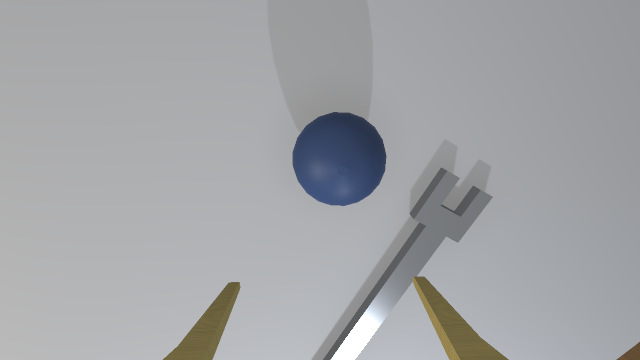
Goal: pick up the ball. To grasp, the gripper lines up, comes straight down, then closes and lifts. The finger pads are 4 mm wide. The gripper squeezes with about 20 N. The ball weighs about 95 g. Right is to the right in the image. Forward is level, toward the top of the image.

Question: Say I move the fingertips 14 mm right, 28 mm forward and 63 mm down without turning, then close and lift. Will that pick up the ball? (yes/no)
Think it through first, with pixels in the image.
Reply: Open fingertips: (280, 193) and (407, 188)
Their height above the table: 47 mm
Way in: clear.
The fingers overlap it by 15 mm from their tips.
They meet a corner or a slope.
That's too steep for friction to hold.
Answer: no

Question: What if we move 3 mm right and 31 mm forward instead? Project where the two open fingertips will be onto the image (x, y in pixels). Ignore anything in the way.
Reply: (240, 230) and (424, 224)

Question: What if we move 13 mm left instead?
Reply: (214, 284) and (387, 279)

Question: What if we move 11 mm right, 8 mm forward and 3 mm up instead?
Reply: (260, 274) and (439, 269)

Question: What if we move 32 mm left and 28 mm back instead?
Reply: (184, 328) and (348, 323)

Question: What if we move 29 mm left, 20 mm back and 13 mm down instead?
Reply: (199, 301) and (353, 296)

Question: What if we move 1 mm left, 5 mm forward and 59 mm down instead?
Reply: (259, 225) and (385, 221)

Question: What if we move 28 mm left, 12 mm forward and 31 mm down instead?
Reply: (206, 235) and (352, 230)

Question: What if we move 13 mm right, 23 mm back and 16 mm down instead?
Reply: (272, 300) and (423, 296)
